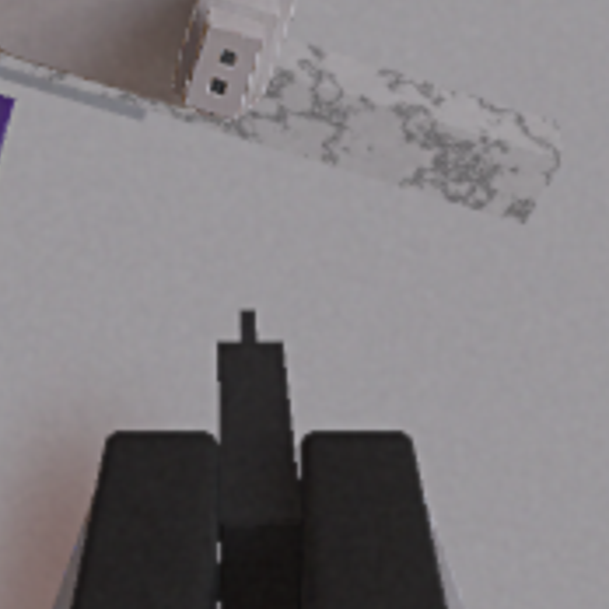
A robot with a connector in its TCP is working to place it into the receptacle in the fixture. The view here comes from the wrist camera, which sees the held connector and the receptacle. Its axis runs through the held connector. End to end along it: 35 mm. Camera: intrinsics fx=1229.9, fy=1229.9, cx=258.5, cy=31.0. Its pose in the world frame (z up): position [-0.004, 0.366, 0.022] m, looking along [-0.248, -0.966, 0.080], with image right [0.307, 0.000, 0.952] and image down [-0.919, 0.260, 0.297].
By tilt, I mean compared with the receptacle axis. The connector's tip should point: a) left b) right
b

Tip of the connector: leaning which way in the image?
Left

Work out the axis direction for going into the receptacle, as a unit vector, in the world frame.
[0.00, -1.00, 0.00]

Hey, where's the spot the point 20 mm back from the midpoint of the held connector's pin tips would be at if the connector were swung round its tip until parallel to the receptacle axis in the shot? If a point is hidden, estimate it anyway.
(245, 457)

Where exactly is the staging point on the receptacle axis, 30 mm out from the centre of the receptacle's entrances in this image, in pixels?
(216, 137)

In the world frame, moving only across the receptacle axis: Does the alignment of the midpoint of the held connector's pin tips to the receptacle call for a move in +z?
no

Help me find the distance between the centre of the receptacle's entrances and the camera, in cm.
19.7 cm

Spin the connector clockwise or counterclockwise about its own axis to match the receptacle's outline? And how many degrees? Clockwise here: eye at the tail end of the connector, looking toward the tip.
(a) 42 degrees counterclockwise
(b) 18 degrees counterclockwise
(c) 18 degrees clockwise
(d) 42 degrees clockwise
c

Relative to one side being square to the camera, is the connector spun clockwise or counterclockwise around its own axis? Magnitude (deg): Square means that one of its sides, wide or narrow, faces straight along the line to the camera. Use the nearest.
3 degrees clockwise

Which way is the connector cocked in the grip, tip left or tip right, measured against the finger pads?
left

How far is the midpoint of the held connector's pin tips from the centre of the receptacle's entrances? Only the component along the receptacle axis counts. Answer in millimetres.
76.2 mm

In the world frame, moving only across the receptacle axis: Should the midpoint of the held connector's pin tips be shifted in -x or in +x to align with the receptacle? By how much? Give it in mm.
3.1 mm +x

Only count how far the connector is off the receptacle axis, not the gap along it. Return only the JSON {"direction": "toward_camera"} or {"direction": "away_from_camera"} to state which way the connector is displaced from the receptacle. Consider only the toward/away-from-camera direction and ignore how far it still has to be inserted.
{"direction": "away_from_camera"}

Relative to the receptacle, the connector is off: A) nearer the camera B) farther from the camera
B

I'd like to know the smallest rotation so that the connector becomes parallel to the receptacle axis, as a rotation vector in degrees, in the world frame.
[-2, 0, 0]

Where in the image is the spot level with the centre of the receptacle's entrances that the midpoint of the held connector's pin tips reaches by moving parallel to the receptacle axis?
(252, 101)

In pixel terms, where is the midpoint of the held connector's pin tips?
(247, 339)

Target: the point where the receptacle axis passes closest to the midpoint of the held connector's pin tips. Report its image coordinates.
(200, 296)

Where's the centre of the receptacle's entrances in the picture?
(222, 73)
